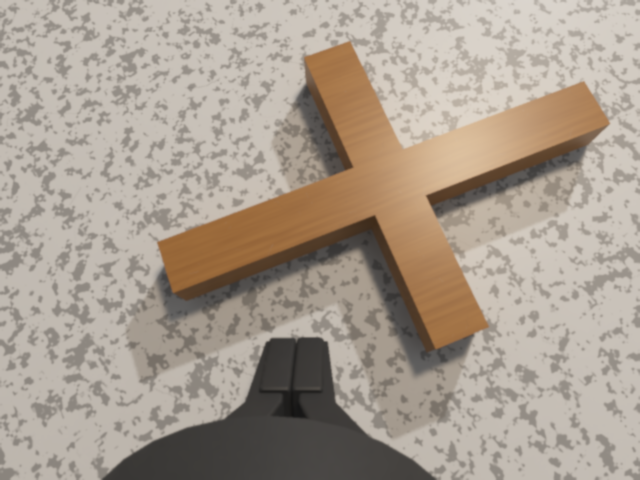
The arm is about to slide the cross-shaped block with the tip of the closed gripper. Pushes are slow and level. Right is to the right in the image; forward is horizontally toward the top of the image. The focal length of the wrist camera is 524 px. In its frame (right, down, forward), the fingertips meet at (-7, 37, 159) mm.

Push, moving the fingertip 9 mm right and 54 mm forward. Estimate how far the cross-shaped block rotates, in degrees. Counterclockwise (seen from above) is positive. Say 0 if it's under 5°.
-18

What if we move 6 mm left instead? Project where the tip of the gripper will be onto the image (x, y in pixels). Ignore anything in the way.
(278, 361)
